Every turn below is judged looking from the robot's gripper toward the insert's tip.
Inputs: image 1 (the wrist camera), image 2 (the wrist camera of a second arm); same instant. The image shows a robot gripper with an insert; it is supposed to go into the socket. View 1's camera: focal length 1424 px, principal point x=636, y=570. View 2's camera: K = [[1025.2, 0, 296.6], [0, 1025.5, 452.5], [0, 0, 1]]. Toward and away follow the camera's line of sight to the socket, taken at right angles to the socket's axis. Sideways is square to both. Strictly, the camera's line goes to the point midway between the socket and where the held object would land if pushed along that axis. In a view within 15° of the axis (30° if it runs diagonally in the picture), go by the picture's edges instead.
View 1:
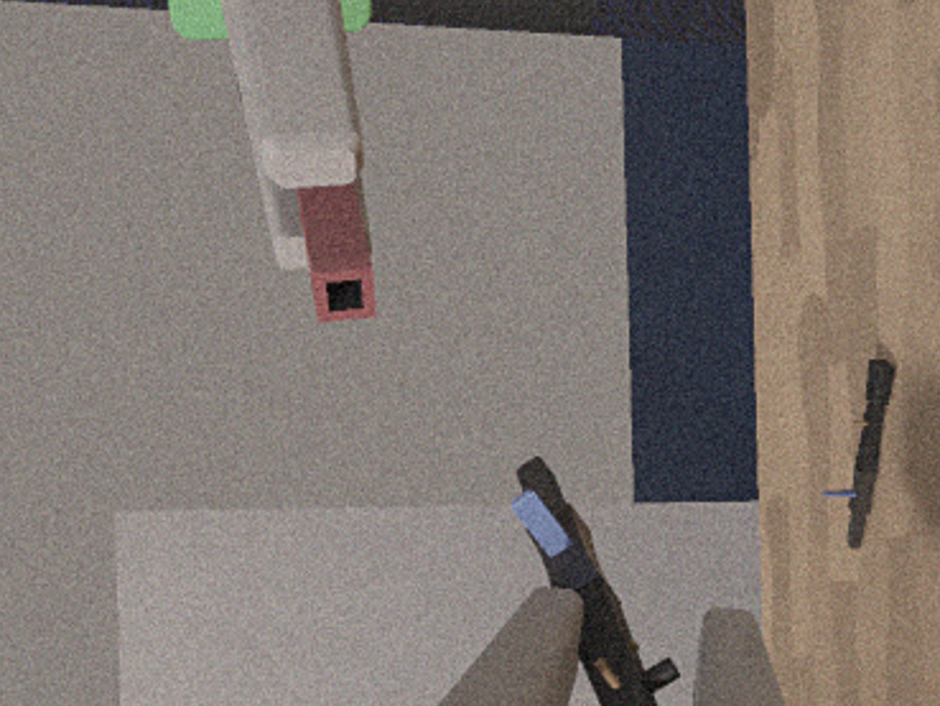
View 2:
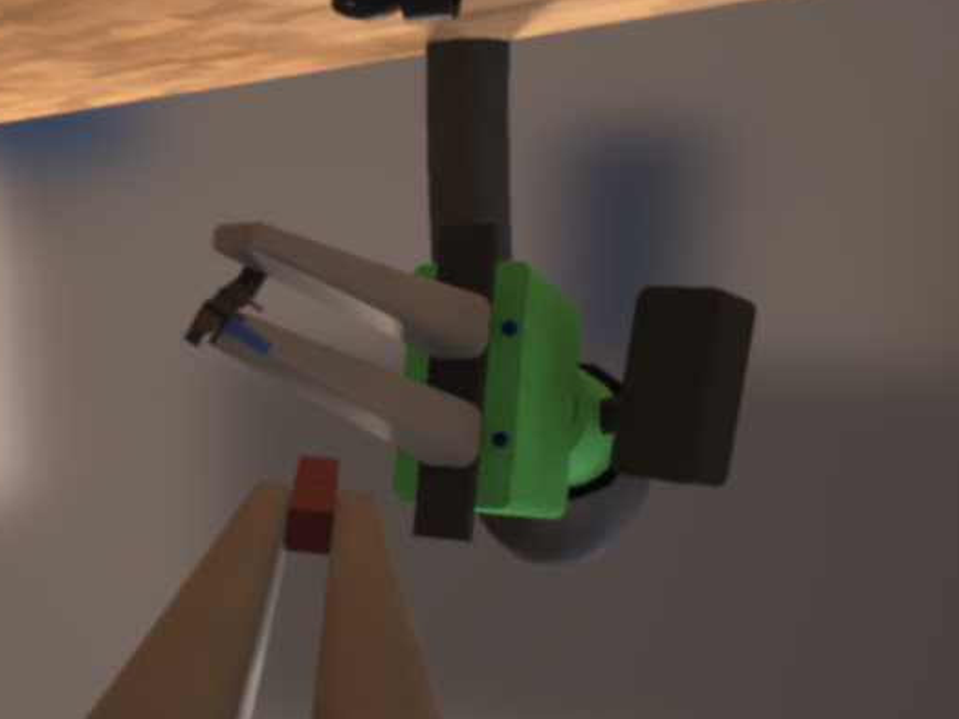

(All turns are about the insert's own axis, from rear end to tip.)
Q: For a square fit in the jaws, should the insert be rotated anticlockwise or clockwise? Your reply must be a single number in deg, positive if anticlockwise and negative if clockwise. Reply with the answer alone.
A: -30
